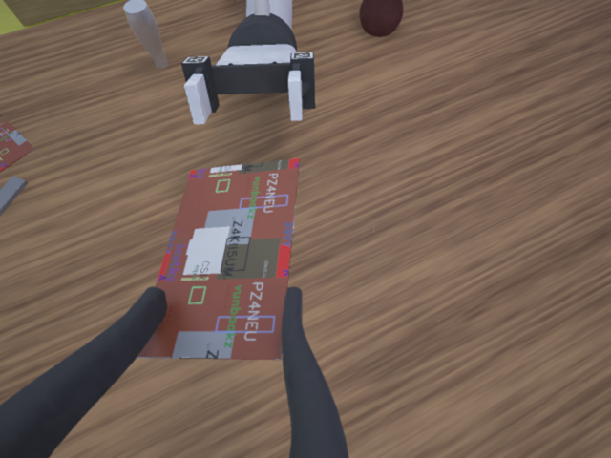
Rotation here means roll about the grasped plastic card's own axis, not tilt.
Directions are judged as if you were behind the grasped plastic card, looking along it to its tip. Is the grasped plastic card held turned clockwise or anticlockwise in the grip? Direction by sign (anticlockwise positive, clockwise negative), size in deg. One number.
12
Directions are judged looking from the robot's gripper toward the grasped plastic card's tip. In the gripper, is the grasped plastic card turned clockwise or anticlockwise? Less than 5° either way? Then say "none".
anticlockwise
